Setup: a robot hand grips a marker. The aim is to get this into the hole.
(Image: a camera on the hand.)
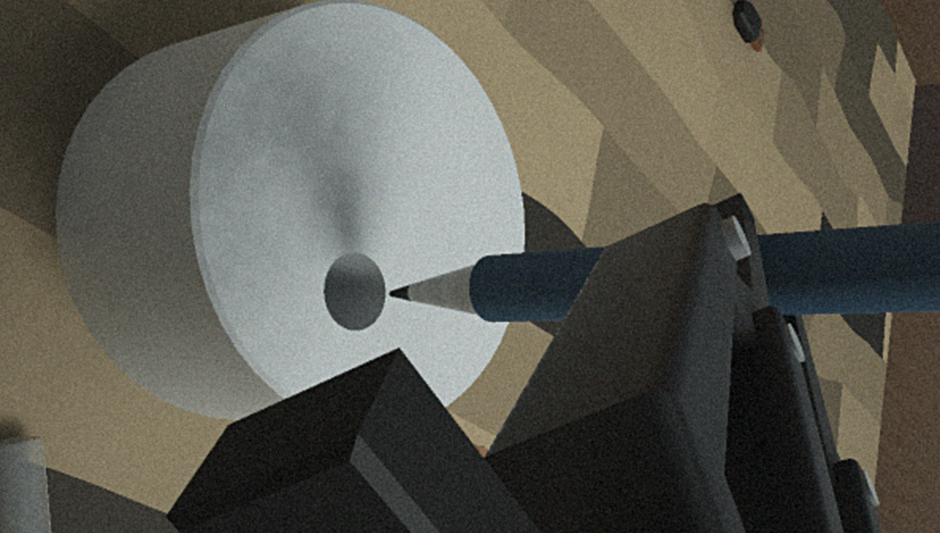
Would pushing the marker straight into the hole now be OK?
Yes. It's lined up and straight, so slide it straight in.
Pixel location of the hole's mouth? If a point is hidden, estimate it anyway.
(355, 291)
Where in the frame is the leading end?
(391, 293)
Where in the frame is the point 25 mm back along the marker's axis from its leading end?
(483, 289)
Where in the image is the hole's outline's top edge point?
(354, 252)
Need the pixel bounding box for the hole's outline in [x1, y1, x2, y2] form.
[323, 252, 385, 330]
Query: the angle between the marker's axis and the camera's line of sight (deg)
43
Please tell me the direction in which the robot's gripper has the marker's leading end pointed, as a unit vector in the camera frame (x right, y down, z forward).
[-0.85, 0.04, 0.52]
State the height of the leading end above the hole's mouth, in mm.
9.6
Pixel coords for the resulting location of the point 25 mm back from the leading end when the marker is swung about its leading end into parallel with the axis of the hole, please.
(482, 290)
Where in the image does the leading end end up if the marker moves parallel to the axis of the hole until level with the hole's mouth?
(359, 295)
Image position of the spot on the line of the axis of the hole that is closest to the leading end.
(387, 290)
